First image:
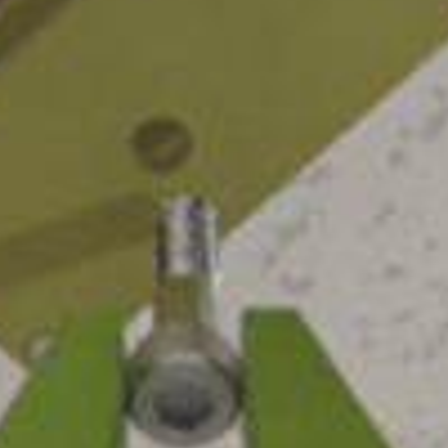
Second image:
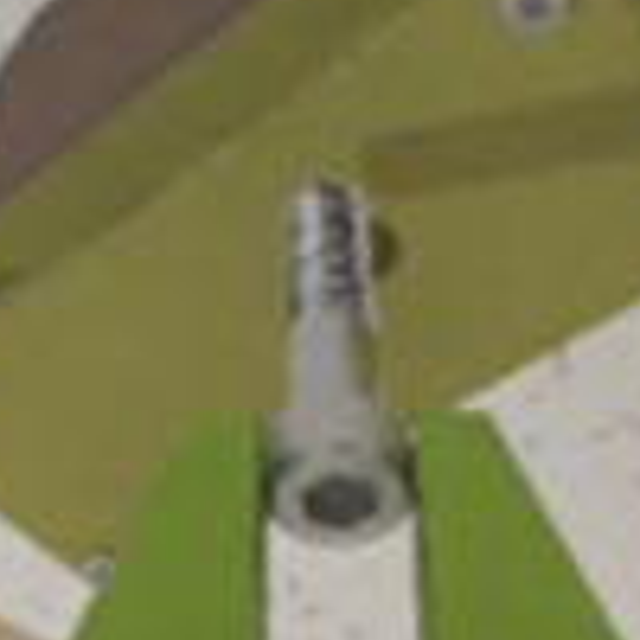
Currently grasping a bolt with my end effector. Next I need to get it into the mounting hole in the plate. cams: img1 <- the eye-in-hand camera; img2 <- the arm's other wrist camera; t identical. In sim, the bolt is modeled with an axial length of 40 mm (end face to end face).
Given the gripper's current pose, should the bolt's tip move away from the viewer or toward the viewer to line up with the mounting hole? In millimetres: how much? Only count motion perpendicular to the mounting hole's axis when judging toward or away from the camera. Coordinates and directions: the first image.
9 mm toward
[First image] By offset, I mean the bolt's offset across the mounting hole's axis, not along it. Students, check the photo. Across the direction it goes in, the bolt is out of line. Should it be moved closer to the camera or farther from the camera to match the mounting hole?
Closer
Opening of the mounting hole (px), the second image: x=360, y=250
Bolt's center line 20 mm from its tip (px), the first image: x=185, y=302
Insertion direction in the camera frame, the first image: [-0.17, -0.32, 0.93]
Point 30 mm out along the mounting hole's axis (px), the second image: x=324, y=455
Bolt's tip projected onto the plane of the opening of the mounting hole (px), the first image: x=181, y=201
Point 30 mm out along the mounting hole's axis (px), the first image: x=193, y=256
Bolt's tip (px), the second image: x=326, y=212
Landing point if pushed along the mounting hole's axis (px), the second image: x=332, y=178
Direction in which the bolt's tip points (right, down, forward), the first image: [-0.02, -0.34, 0.94]
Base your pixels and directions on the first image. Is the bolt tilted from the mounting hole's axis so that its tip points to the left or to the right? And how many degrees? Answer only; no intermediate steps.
8.6° right
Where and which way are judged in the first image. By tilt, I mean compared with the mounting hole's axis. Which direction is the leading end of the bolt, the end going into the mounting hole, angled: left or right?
right
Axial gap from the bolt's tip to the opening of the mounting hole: 5 mm
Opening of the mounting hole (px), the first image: x=161, y=146
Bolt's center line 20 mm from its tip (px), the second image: x=332, y=346
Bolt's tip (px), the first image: x=187, y=220
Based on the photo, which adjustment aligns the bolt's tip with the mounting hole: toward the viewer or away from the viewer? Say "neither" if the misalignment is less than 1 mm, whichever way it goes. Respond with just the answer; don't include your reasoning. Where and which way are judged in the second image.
Away
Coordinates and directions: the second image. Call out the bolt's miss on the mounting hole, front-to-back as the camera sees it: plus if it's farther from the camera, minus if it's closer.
-8 mm
